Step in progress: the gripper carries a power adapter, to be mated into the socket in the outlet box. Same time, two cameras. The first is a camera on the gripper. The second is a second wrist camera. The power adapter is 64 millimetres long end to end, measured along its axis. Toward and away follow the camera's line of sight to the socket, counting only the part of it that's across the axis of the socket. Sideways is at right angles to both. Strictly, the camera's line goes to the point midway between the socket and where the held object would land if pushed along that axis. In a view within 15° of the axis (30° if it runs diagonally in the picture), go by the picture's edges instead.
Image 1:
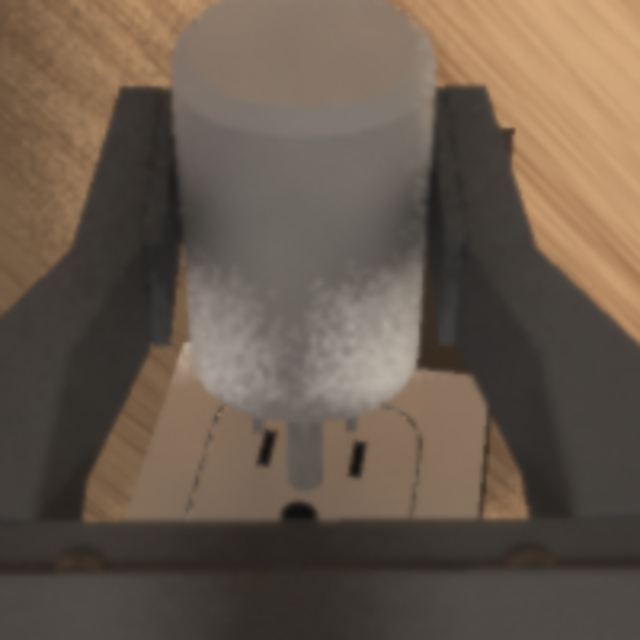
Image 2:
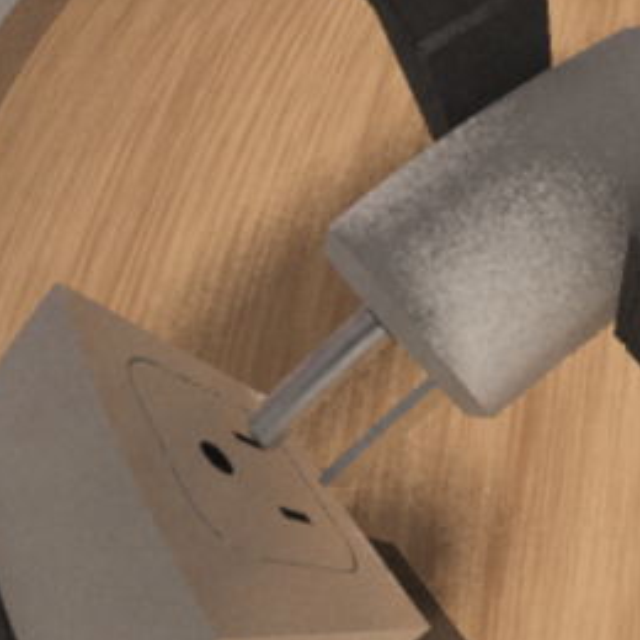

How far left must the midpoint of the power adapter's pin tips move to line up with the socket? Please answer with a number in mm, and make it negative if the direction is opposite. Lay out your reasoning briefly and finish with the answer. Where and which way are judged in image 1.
Tip at (305, 445), socket at (306, 481)
Gap along the axis ≈ 4.7 mm
Pushed straight in, it lands at (305, 468)
Its miss has a component of 1.0 px left
Scale that way ≈ 7.33 px/mm
Offset = 1.0 / 7.33 = 0.1 mm
So: -0.1
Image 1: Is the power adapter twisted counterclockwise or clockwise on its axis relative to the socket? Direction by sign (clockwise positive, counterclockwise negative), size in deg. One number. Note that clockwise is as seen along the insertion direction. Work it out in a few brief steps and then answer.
Across its tip, its midline runs from (252, 445) to (357, 445)
Matched to the socket, that would run from (253, 439) to (357, 452)
So it's rolled about 10° counterclockwise
So: -10
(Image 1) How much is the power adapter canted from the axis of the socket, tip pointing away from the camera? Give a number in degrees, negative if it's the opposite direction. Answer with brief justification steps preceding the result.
Tip at (305, 445)
50 mm back along its center line: (303, 146)
If it were straight, that would be at (305, 145)
The difference has a component of 1.2 px towards the camera
At about 5.17 px/mm, that's 1.2 / 5.17 = 0.2 mm
Its rear end leans asin(0.2 / 50) = 0° that way
So: 0
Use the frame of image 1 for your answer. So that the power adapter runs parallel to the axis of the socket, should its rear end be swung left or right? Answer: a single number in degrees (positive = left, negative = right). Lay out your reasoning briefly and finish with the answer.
Tip at (305, 445)
50 mm back along its center line: (303, 146)
If it were straight, that would be at (305, 145)
The difference has a component of 1.3 px left
At about 8.81 px/mm, that's 1.3 / 8.81 = 0.1 mm
Its rear end leans asin(0.1 / 50) = 0° that way
So: 0
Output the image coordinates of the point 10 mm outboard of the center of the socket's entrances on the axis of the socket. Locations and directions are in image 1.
(306, 431)
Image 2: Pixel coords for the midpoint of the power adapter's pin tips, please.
(283, 442)
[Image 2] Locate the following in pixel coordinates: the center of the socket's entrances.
(247, 468)
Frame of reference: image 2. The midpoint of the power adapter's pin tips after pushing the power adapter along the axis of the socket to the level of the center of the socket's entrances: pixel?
(256, 469)
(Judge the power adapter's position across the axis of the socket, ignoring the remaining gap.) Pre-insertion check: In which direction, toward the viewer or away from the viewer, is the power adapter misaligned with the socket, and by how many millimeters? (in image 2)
Away from the viewer, 2.2 mm
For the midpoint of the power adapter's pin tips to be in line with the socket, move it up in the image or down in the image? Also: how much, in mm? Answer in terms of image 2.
up, 0.8 mm
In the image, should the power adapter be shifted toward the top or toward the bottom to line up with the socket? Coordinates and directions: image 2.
Toward the top
